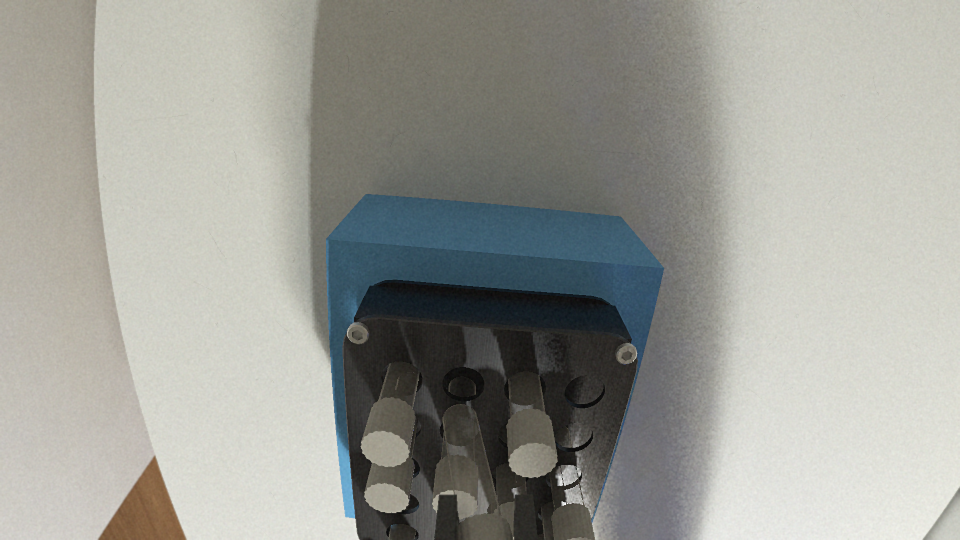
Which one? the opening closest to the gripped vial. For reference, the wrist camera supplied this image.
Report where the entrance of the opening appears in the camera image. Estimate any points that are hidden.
(463, 384)
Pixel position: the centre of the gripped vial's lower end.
(459, 416)
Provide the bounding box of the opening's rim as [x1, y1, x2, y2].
[442, 367, 484, 401]
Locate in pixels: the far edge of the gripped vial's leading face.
(458, 428)
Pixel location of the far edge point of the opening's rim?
(462, 401)
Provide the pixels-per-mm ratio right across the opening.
3.2
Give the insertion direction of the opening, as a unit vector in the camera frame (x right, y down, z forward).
[0.00, -0.37, 0.93]
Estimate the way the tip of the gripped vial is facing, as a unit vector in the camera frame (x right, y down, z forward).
[-0.16, -0.36, 0.92]
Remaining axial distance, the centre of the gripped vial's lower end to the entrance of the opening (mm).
11.2 mm
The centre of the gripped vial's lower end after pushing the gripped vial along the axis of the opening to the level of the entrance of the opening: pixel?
(460, 394)
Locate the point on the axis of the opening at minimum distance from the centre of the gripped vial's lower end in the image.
(462, 406)
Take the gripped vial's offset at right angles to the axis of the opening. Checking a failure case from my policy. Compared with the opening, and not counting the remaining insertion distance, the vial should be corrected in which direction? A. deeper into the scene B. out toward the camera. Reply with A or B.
B
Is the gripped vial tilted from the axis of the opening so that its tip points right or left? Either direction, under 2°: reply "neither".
left
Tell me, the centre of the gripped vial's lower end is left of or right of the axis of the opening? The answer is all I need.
left
